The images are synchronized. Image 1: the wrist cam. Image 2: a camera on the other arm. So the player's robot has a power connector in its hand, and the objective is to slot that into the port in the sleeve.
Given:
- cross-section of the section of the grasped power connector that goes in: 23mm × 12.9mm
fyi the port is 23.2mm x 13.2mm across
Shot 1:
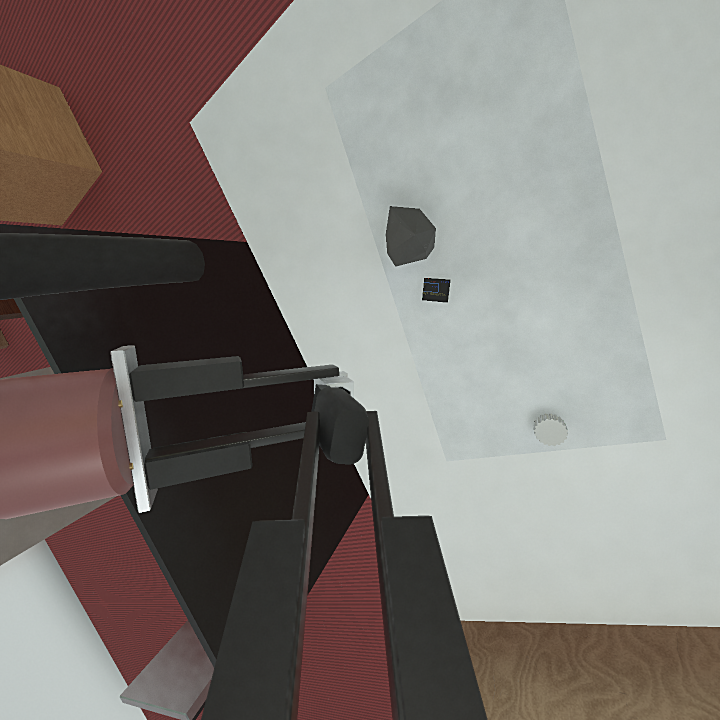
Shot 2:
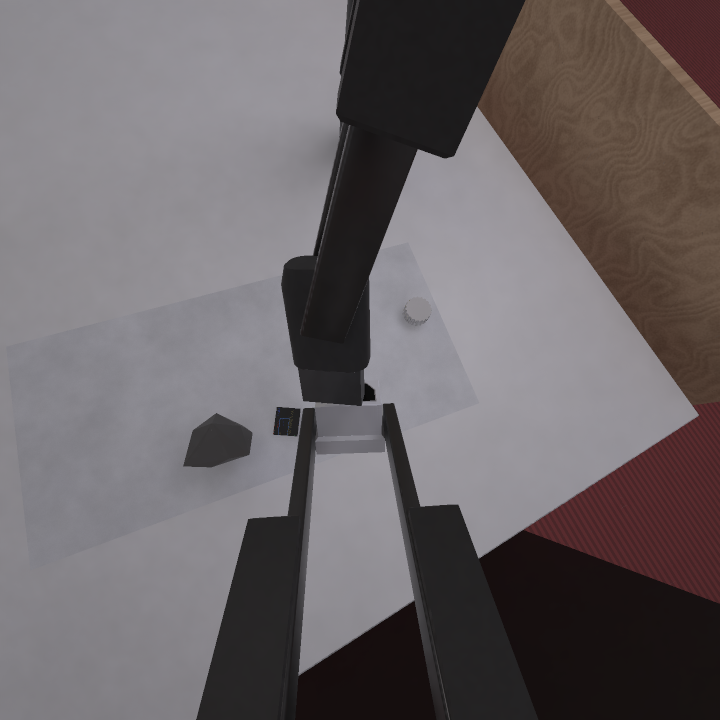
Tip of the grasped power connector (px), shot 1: [323, 404]
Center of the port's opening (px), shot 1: [340, 405]
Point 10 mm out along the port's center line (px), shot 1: [345, 409]
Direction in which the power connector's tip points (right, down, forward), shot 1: [-0.31, -0.15, 0.94]
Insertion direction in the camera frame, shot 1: [-0.33, -0.15, 0.93]
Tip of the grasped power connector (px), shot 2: [335, 393]
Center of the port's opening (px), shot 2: [348, 392]
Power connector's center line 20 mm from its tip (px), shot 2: [331, 350]
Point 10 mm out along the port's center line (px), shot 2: [347, 373]
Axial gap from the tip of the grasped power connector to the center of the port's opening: 9 mm
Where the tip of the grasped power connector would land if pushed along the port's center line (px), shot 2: [337, 411]
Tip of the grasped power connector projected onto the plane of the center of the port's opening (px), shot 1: [319, 400]
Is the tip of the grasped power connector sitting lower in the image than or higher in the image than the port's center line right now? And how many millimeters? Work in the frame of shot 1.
Higher, 5 mm
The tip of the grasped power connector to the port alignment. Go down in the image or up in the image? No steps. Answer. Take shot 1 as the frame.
Down
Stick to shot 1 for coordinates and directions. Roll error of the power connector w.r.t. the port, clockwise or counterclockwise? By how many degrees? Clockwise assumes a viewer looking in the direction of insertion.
Clockwise, 11°
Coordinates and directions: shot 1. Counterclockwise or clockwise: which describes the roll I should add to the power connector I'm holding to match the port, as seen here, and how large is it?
Counterclockwise, 11°.
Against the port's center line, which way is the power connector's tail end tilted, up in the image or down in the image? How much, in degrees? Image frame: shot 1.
0°
